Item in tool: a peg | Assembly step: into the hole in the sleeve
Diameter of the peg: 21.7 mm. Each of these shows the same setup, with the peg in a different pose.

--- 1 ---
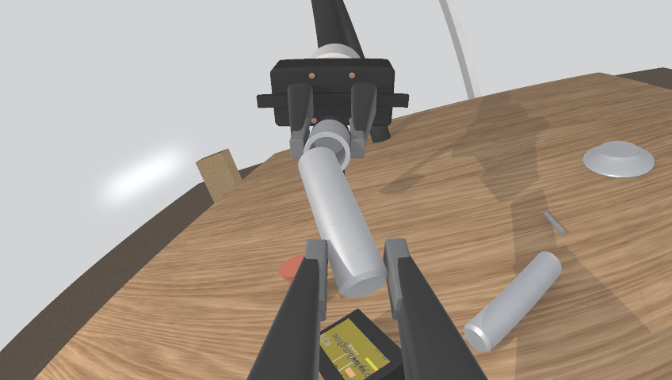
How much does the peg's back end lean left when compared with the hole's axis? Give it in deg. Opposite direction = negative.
-23
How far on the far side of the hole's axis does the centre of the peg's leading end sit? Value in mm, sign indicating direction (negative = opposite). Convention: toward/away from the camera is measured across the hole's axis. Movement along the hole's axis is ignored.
-1
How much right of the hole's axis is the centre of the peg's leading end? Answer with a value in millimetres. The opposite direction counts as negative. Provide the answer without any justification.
-5
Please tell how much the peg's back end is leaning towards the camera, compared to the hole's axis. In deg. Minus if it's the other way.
-20
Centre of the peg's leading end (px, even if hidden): (316, 160)
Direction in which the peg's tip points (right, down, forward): [-0.29, -0.71, 0.64]

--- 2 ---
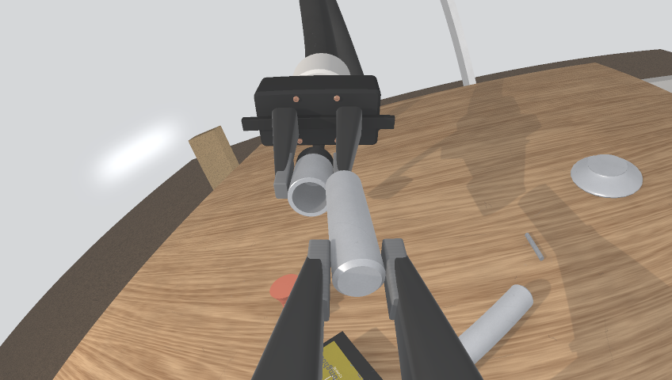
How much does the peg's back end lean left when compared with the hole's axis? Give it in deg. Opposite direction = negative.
-4
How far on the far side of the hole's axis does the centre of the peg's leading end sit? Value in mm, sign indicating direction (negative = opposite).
-13
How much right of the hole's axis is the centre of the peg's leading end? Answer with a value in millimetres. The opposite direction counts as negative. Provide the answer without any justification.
20
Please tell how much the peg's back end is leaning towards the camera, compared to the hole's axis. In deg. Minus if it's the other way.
0
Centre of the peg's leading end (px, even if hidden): (343, 185)
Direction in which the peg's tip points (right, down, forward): [-0.06, -0.49, 0.87]

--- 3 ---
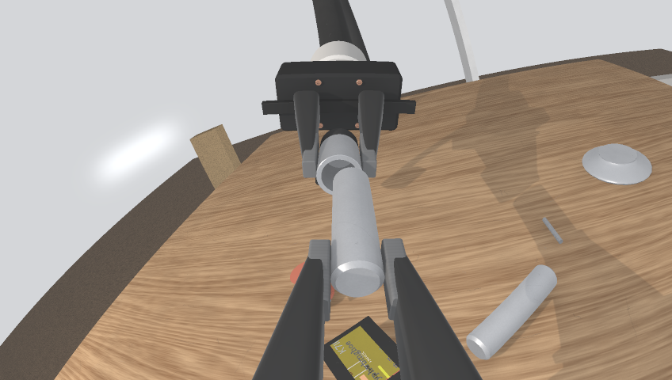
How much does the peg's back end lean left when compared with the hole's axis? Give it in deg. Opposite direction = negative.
0
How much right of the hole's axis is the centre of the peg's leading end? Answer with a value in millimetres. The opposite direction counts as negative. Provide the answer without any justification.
7
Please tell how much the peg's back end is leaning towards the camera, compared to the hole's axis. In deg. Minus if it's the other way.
-2
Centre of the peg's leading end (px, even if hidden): (350, 181)
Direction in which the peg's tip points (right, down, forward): [0.00, -0.52, 0.85]
